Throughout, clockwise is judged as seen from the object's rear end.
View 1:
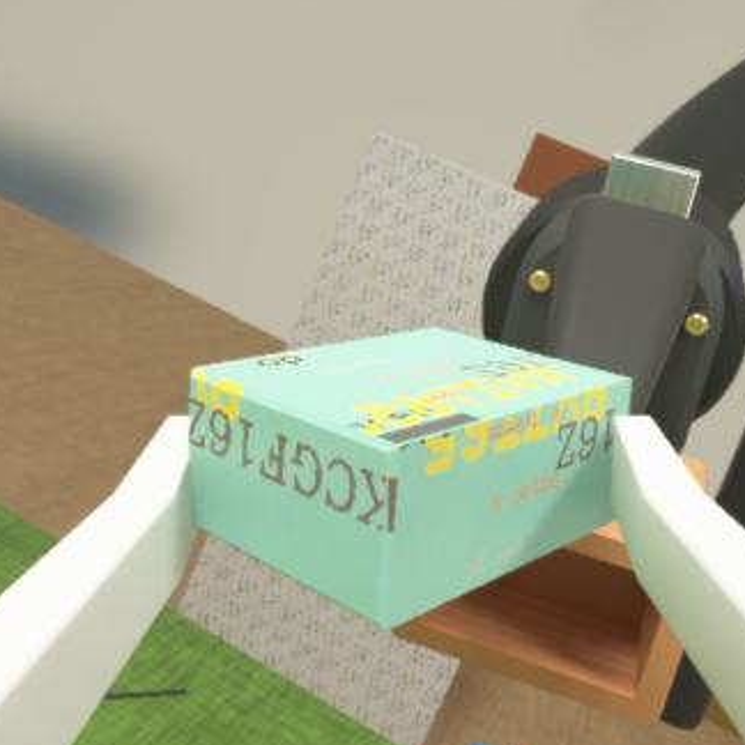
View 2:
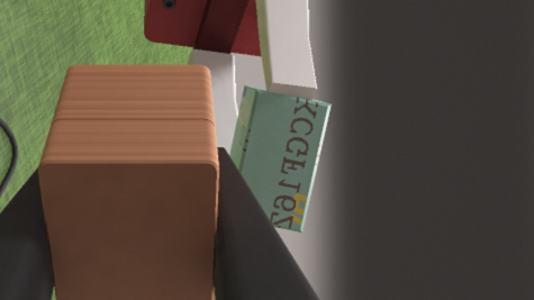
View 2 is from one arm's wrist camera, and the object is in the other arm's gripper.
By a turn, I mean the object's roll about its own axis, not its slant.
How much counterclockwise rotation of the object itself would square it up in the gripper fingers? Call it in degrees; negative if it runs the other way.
+6
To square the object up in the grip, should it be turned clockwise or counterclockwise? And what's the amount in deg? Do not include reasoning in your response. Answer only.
counterclockwise, 6 deg
